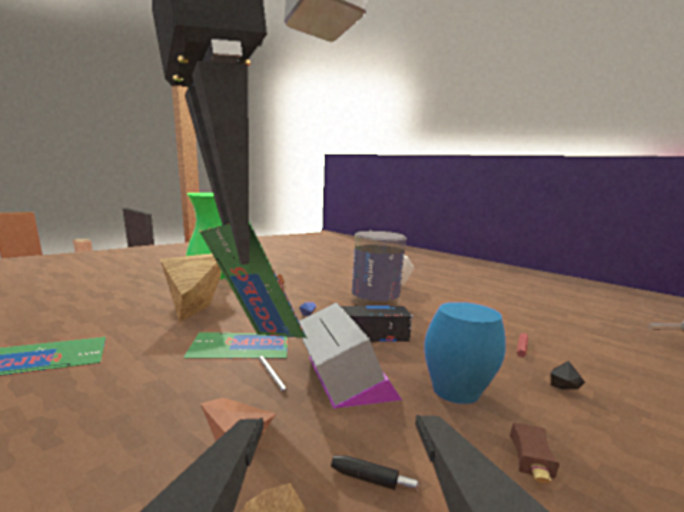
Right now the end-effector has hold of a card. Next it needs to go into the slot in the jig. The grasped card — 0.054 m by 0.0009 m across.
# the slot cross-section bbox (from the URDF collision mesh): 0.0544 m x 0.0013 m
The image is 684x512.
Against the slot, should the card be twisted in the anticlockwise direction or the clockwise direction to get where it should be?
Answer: clockwise
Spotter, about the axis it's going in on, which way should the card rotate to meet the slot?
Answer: Clockwise
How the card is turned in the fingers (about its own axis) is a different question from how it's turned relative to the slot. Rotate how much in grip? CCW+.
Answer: -26°
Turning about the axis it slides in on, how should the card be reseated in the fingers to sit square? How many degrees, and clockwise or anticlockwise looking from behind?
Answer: 26 degrees clockwise
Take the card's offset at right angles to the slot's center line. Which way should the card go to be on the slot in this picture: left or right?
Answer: right
